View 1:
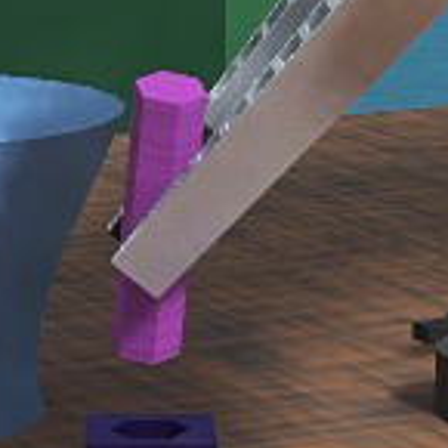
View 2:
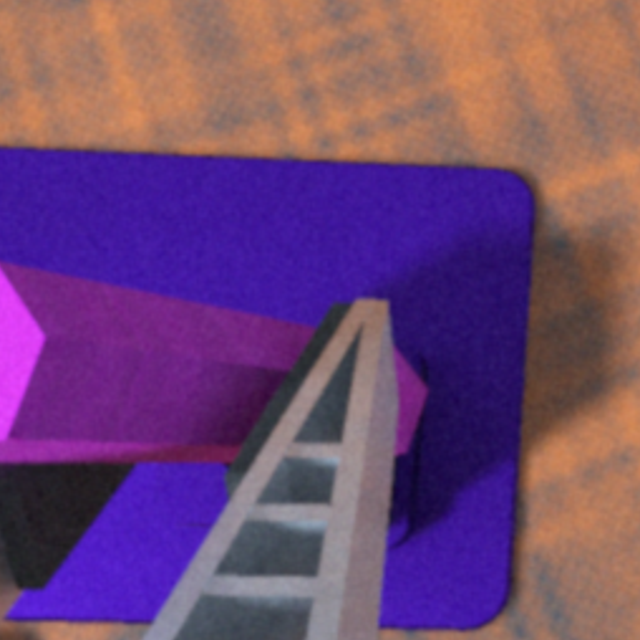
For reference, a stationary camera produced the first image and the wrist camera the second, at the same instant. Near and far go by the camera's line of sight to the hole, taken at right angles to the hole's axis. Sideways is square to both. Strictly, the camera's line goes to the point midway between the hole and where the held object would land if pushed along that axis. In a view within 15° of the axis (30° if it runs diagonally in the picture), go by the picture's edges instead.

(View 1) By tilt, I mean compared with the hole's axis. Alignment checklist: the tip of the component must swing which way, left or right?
right

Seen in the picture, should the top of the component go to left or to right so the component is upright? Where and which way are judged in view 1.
left

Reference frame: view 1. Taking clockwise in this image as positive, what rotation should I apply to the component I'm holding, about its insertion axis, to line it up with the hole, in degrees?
-17.7°

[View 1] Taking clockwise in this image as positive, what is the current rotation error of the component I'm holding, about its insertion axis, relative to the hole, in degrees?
+17.7°

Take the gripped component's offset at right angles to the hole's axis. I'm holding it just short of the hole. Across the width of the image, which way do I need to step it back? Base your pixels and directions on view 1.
To the right.

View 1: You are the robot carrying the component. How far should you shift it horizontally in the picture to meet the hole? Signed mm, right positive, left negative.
+1.0 mm

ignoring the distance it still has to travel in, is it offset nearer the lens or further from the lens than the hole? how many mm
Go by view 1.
further from the lens, 14.9 mm

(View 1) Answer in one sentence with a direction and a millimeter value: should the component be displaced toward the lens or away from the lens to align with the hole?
It should be displaced 14.9 mm toward the lens.

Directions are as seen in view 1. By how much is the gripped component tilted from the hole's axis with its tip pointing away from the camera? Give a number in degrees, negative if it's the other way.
+16.3

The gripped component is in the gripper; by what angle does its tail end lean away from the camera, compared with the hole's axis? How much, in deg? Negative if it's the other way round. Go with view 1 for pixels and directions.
-16.3

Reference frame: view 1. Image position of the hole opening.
(150, 429)

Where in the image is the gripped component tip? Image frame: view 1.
(144, 346)

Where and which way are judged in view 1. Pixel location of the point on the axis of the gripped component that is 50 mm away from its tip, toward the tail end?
(168, 111)

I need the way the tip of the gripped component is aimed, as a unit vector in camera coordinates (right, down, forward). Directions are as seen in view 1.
[-0.06, 0.86, 0.50]

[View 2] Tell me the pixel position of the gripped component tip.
(369, 403)

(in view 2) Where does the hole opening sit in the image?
(262, 417)

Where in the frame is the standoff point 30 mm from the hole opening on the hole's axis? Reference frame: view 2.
(168, 379)

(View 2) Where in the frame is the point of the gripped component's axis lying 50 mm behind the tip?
(12, 365)

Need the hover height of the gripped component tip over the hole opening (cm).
1.24 cm

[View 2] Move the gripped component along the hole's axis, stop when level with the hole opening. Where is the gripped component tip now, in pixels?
(391, 417)

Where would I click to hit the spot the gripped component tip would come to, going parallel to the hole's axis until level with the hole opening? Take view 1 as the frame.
(144, 408)
